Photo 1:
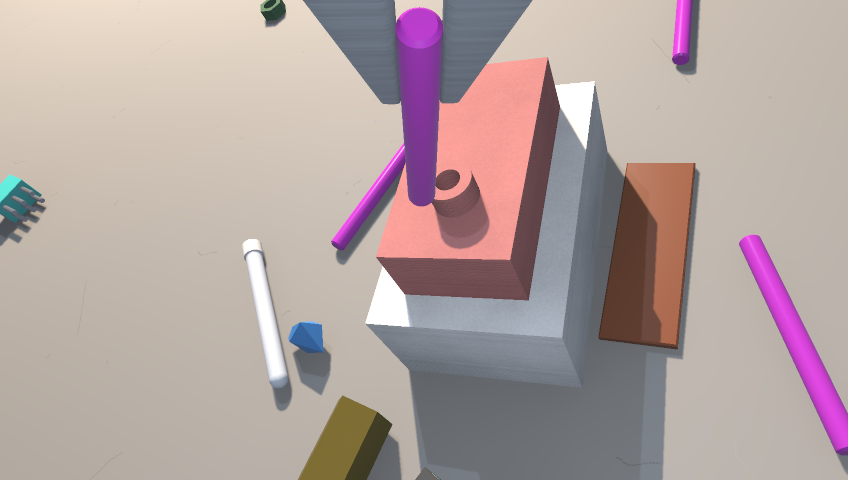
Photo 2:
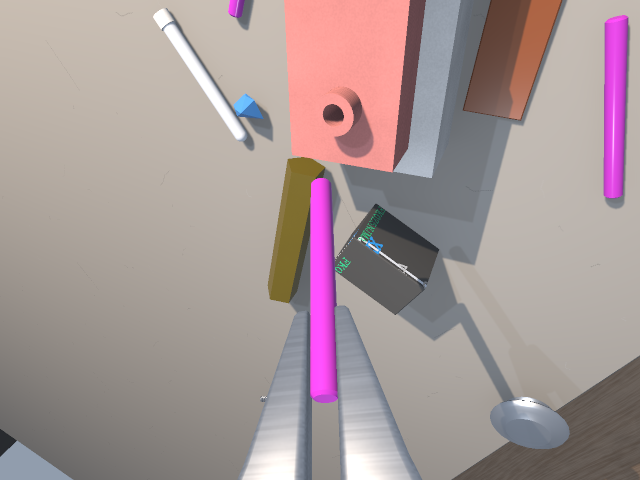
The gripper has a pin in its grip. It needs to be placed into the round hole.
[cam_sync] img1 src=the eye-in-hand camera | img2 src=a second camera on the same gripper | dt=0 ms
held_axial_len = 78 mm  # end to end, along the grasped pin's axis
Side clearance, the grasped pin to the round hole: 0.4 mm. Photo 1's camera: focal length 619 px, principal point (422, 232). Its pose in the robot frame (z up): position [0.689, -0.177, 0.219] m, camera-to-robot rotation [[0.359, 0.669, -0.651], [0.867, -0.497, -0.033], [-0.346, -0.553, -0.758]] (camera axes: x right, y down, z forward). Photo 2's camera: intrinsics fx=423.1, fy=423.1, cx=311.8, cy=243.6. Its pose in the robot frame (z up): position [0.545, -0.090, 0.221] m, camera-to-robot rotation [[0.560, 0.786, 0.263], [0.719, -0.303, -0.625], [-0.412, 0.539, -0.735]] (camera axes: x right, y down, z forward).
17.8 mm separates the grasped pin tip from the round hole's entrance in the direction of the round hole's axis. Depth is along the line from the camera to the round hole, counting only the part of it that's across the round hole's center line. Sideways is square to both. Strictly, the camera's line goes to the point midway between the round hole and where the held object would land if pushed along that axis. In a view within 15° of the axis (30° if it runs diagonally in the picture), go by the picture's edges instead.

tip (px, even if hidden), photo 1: (421, 194)
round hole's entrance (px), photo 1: (447, 179)
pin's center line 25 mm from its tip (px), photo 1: (421, 158)
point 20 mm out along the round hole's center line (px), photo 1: (425, 137)
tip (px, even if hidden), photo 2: (321, 184)
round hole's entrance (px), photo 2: (333, 115)
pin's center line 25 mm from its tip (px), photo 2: (322, 236)
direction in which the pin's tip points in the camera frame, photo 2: [0.00, -0.77, 0.64]
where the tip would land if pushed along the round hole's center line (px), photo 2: (339, 164)
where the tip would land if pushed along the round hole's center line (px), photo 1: (442, 230)
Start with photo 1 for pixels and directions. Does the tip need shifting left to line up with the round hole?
no
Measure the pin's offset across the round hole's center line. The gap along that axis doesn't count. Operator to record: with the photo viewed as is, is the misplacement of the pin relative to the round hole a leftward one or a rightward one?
Leftward
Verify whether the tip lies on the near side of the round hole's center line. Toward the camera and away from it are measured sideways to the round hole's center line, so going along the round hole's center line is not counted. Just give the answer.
yes
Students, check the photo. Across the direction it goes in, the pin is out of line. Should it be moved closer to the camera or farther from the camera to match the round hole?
Farther
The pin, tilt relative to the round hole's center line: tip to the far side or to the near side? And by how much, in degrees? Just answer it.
25.7° to the far side
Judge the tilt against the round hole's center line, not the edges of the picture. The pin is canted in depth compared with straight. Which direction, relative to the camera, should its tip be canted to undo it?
Toward the camera
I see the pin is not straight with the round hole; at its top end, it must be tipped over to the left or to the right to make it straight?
It must be tipped to the left.
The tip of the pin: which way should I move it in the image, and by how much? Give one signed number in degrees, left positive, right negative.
-10.6°
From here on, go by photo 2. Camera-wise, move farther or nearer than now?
Nearer
